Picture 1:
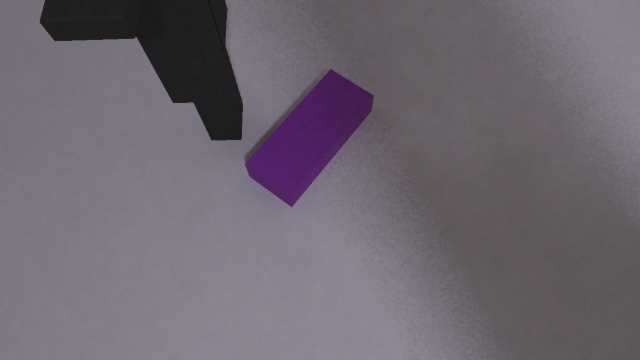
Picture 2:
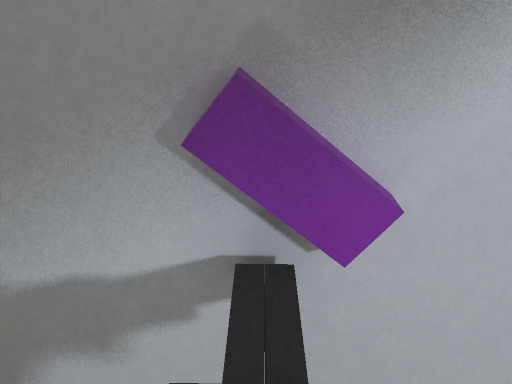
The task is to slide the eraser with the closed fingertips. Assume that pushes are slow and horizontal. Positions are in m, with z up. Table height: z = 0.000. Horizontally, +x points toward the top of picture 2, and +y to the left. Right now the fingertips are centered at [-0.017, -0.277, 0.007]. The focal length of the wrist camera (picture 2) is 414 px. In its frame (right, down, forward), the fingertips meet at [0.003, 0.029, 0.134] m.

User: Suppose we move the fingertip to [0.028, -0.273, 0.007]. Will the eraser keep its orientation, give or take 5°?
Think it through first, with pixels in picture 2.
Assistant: The push goes from [264, 281] to [251, 149].
In picture 2, it goes mostly up.
The center of mass is at [294, 171].
The push's line passes left of the center of mass.
Pushing up, left of the center of mass, turns it clockwise.
Answer: No.

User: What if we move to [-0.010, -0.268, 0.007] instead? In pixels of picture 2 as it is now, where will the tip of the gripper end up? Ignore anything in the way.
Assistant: [237, 261]
